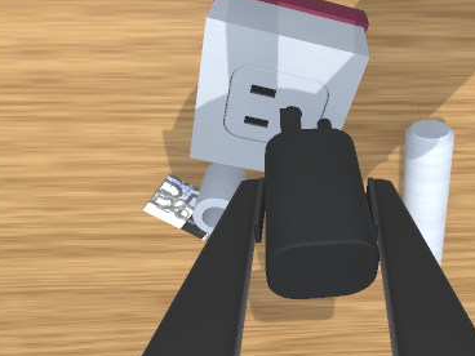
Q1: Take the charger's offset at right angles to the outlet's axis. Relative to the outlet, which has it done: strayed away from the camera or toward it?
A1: away
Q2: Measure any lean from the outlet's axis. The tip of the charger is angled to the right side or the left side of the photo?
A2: It is angled to the left side.
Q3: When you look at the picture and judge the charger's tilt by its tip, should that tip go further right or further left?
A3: The tip should go further right.
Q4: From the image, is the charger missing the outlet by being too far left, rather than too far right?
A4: No
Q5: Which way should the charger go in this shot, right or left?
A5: It should go left.
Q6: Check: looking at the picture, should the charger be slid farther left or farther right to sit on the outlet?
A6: Farther left
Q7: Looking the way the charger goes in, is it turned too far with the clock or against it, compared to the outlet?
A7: Against it
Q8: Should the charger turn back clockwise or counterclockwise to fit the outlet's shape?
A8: clockwise
